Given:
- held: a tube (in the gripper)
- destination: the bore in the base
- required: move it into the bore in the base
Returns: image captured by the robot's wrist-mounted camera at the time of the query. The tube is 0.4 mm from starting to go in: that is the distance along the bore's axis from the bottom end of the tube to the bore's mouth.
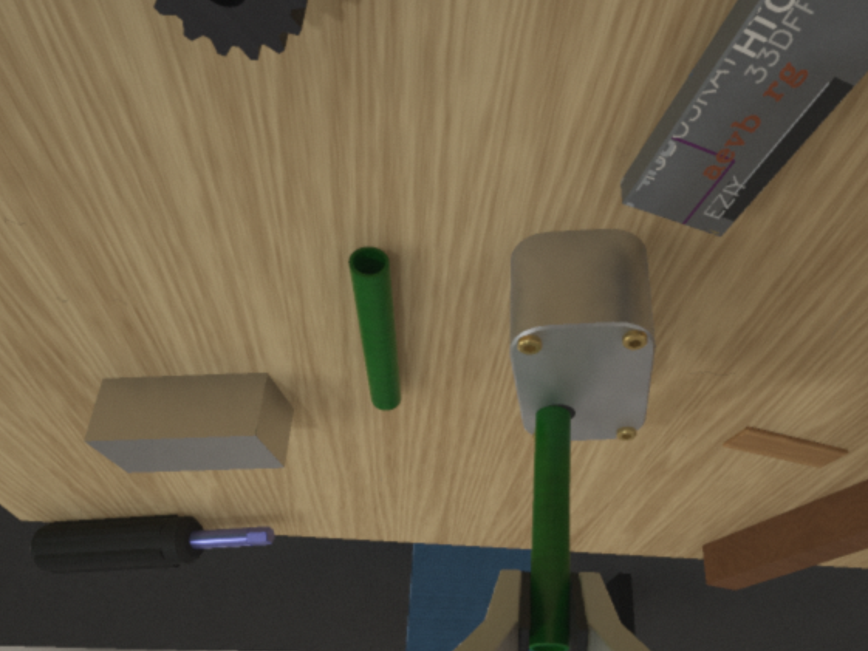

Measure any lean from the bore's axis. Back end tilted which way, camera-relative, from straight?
Toward the camera.

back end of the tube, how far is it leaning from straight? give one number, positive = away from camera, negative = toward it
-2°

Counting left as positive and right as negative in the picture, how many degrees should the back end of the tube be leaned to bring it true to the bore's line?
-2°

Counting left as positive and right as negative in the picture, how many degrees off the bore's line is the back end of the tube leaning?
2°

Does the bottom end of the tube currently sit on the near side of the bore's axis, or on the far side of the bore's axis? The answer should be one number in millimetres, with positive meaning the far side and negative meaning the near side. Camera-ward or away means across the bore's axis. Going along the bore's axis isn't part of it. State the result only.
0.3

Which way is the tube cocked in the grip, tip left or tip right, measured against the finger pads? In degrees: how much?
0°

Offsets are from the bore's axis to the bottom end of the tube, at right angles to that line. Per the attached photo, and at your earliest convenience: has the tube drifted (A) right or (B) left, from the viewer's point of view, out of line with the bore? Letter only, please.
B

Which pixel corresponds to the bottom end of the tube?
(553, 415)

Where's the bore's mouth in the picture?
(557, 413)

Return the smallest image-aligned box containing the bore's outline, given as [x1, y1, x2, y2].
[538, 404, 575, 422]

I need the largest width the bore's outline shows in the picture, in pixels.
37

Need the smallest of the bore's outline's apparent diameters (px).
18

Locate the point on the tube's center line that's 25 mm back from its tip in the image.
(551, 494)

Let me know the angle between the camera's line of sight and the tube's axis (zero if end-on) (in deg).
58

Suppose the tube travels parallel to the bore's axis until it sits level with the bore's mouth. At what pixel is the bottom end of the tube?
(553, 414)

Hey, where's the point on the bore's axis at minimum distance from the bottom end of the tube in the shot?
(557, 414)
